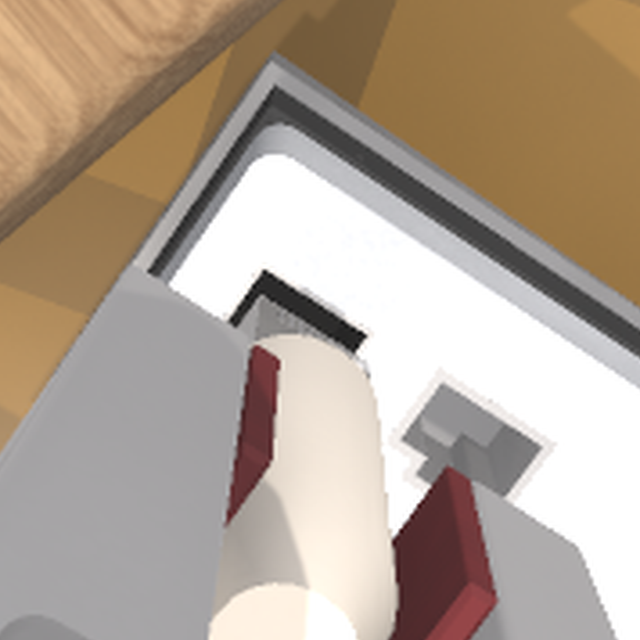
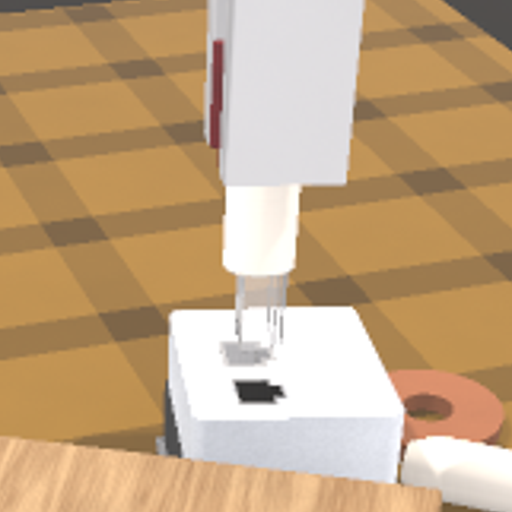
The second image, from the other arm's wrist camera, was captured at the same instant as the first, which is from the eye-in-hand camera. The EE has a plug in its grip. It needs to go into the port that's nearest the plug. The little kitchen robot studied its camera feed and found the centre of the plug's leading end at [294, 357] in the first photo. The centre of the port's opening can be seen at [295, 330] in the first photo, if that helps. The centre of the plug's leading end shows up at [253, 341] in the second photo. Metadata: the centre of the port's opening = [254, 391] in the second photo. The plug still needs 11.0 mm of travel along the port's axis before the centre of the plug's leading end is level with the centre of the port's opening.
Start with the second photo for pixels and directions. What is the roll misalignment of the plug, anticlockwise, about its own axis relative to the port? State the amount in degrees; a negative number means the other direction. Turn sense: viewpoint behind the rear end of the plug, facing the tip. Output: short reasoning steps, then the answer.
Across its tip, its midline runs from [232, 341] to [275, 340]
Matched to the port, that would run from [232, 341] to [275, 340]
So it's rolled about 0°
Answer: 0
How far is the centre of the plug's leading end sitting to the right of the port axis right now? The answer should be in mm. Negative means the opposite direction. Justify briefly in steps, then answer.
Tip at [253, 341], port at [254, 391]
Gap along the axis ≈ 11.0 mm
Pushed straight in, it lands at [250, 392]
Its miss has a component of 3.7 px to the left
Scale that way ≈ 4.87 px/mm
Offset = 3.7 / 4.87 = 0.8 mm
Answer: -0.8
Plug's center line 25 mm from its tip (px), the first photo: [288, 462]
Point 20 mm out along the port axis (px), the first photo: [292, 402]
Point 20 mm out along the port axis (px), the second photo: [260, 295]
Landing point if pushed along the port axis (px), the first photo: [296, 321]
